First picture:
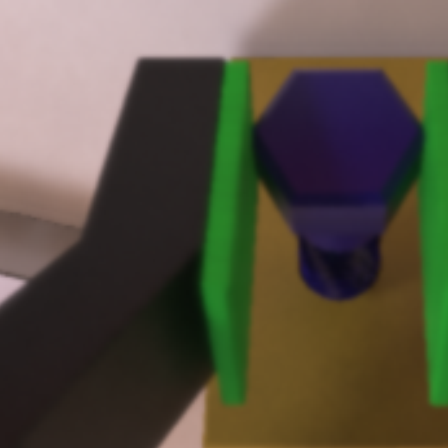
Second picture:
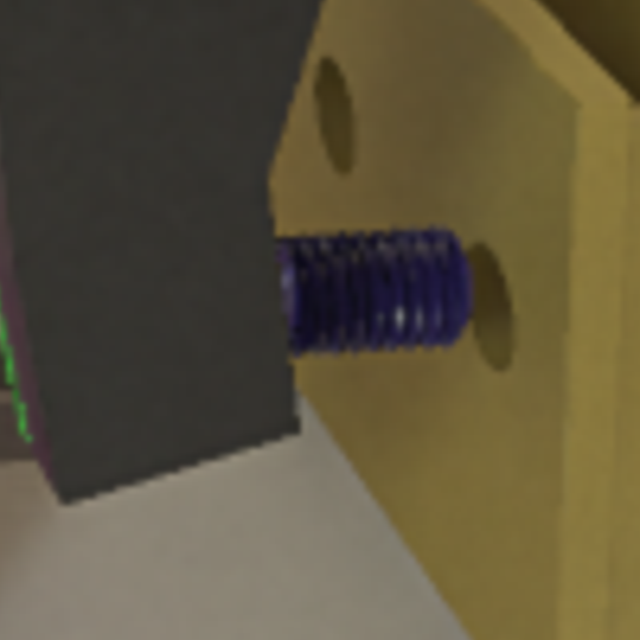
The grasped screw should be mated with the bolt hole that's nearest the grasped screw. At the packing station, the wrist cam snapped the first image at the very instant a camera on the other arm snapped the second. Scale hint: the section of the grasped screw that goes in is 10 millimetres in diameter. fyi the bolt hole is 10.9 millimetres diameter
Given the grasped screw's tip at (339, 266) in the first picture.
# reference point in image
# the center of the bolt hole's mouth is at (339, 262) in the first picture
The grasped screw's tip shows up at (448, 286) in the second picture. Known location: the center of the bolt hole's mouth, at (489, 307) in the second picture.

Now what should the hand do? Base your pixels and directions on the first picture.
Tilt the grasped screw's back end 8° away from the viewer, pivoting on its tip. Shift the grasped screw 2.6 mm away from the viewer. Then slide it straight in.
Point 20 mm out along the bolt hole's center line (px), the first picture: (339, 171)
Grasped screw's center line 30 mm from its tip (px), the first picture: (338, 147)
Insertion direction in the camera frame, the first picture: [0.00, 0.65, 0.76]
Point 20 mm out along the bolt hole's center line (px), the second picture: (257, 352)
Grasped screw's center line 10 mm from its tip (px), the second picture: (333, 294)
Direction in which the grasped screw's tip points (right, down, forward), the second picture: [0.93, -0.11, 0.35]
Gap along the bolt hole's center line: 3.6 mm
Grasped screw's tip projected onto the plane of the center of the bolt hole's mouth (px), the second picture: (489, 278)
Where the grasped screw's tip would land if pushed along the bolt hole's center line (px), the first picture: (339, 280)
